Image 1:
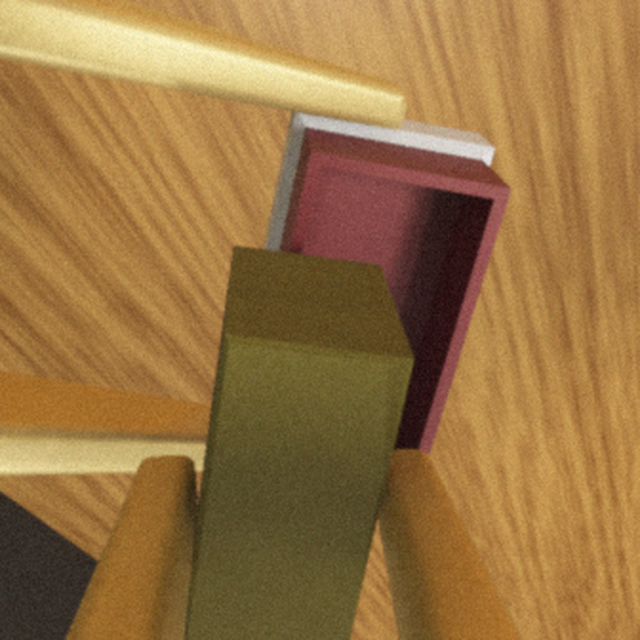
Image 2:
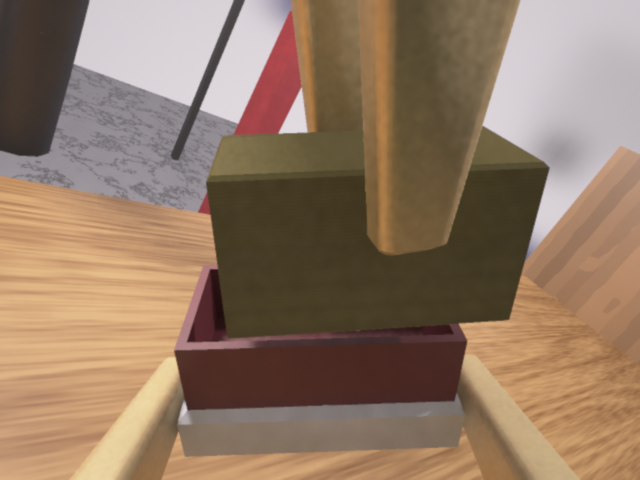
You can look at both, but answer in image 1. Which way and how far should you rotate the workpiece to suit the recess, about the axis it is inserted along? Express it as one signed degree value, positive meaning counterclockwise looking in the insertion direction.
-3°
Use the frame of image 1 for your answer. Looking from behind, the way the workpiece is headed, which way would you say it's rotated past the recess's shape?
Counterclockwise.
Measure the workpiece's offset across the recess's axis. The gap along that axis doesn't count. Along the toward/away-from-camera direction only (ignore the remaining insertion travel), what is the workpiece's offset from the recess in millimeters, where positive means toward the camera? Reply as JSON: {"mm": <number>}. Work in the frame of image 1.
{"mm": -2.1}
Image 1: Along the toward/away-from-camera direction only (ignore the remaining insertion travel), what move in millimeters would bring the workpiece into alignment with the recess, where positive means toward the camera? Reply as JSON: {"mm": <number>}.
{"mm": 2.1}
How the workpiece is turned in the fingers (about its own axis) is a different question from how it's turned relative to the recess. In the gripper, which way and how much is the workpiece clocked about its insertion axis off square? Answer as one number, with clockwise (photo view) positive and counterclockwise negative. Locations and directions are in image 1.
10°
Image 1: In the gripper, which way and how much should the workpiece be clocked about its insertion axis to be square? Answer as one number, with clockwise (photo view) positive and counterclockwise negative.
-10°
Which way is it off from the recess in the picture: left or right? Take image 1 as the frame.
Left
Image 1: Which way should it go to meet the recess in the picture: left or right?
Right
